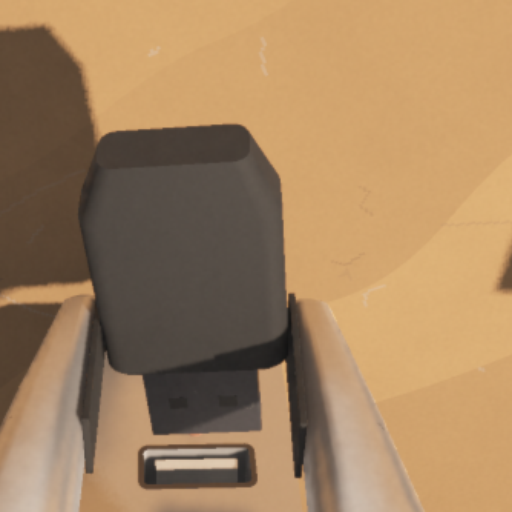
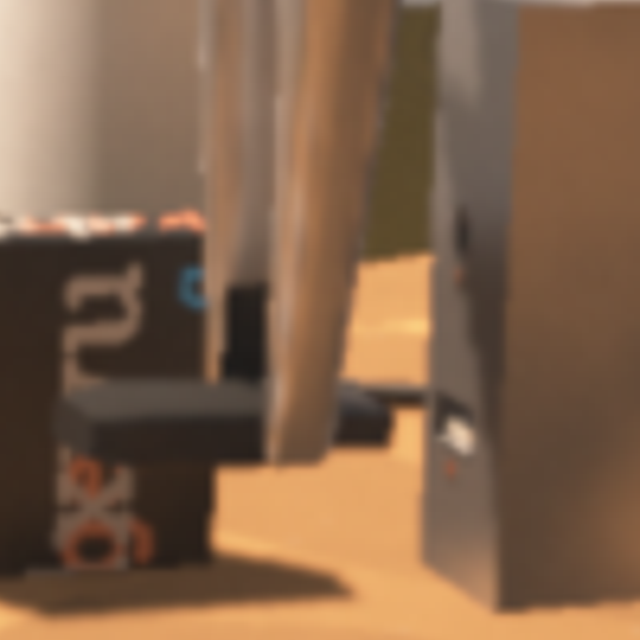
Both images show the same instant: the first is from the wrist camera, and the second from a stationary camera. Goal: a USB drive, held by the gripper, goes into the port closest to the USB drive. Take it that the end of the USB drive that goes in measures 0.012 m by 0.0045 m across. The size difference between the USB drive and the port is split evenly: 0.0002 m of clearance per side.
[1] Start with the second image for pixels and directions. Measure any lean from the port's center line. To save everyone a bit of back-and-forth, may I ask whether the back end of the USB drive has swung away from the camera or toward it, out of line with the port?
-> Toward
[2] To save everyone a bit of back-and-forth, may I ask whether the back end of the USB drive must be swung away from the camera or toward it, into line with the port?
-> Away
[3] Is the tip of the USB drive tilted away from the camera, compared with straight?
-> Yes
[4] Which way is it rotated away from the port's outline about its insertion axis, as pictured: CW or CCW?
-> CW
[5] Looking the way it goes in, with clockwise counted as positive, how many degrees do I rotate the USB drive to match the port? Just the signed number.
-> -3
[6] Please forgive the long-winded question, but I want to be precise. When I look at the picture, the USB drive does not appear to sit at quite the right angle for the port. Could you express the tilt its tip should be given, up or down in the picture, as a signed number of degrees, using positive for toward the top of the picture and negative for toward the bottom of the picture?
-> +2°
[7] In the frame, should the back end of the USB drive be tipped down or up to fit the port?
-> down
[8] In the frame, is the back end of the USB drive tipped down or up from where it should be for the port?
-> up
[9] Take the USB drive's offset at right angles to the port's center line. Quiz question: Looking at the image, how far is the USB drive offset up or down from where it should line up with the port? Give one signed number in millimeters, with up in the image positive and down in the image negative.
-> +1 mm
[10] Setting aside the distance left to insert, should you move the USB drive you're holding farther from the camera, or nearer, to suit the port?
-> Nearer
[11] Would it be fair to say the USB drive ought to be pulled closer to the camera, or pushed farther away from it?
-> pulled
